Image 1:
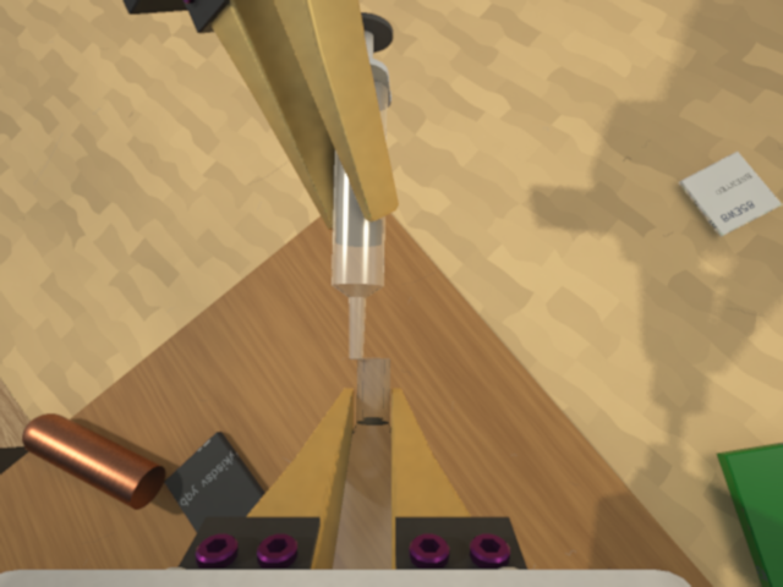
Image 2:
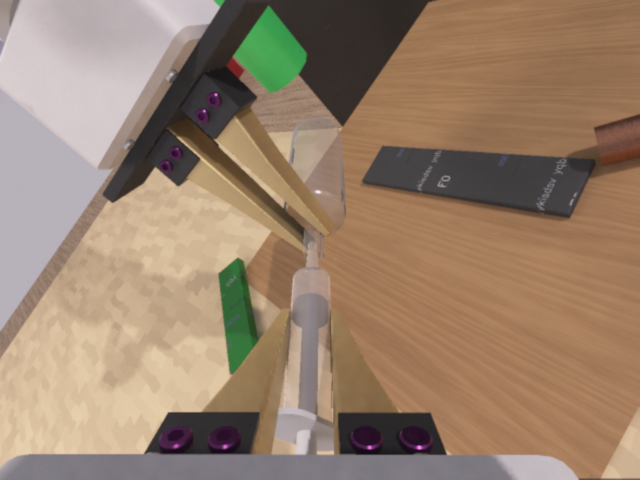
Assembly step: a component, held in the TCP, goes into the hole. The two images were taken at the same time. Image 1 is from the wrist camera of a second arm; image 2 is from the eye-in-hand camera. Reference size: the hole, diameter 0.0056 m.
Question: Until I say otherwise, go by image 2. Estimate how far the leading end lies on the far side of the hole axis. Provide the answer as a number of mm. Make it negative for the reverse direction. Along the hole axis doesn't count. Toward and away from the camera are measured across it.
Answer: -6

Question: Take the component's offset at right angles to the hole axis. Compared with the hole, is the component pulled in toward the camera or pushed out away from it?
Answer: Pulled in

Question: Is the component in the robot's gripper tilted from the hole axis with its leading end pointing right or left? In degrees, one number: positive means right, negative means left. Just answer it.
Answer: 0

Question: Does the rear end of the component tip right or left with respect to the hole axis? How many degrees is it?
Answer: 0°

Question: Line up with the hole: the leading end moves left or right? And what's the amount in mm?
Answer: 0 mm
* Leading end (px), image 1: [356, 358]
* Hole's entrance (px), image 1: [374, 358]
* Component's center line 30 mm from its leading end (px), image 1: [358, 242]
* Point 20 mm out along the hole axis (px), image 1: [375, 283]
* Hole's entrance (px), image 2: [313, 255]
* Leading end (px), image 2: [312, 244]
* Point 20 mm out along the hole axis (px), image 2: [312, 293]
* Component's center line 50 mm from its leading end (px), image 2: [309, 356]
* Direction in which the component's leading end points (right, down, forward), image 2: [0.01, -0.68, 0.74]
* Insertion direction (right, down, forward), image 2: [0.01, -0.68, 0.74]
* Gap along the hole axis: 0 mm
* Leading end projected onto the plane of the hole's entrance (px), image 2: [312, 244]
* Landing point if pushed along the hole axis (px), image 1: [356, 359]
